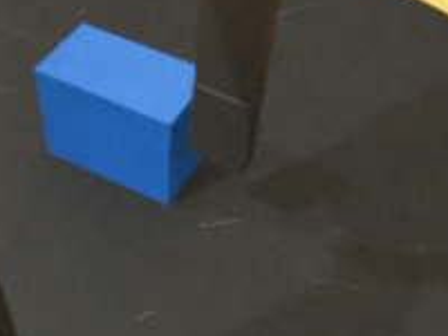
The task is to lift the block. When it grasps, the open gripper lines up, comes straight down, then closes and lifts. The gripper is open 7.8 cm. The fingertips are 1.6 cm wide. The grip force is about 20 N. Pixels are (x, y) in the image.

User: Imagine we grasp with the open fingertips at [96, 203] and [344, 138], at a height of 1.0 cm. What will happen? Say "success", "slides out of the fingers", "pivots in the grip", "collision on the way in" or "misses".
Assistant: slides out of the fingers
